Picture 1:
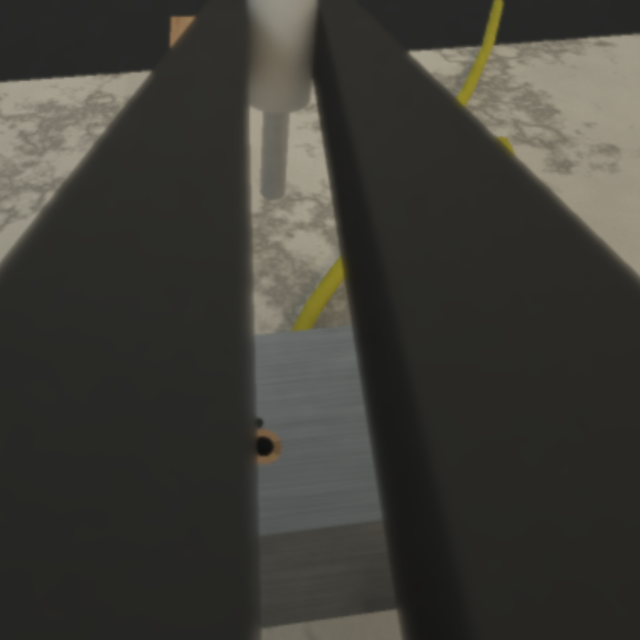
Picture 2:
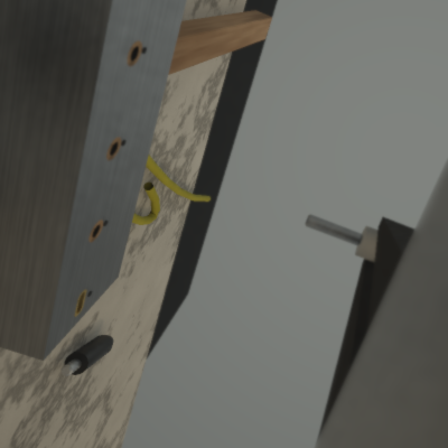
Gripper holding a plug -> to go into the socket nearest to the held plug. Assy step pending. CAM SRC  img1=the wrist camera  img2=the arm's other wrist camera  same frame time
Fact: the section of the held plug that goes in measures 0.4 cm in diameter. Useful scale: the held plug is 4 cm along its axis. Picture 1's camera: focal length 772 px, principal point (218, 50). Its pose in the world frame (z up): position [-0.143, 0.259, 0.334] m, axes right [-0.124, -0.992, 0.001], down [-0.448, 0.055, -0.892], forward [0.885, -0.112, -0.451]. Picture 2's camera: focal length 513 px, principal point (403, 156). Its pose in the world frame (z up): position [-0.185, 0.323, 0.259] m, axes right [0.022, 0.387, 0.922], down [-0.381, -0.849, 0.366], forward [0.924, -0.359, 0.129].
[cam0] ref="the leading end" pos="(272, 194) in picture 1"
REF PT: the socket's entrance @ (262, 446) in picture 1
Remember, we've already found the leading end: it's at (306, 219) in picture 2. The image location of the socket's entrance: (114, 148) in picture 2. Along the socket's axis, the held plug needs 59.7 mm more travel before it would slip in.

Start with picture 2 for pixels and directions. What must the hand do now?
It's lined up and straight, so guide it straight in.
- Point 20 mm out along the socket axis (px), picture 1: (265, 373)
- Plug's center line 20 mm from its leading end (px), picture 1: (277, 84)
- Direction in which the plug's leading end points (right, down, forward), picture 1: [-0.01, 0.89, 0.46]
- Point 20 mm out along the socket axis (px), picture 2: (180, 173)
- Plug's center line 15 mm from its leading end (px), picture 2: (351, 236)
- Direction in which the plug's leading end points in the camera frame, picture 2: [-0.92, -0.37, -0.12]
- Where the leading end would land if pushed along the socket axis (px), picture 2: (114, 148)
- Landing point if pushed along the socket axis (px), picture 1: (262, 445)
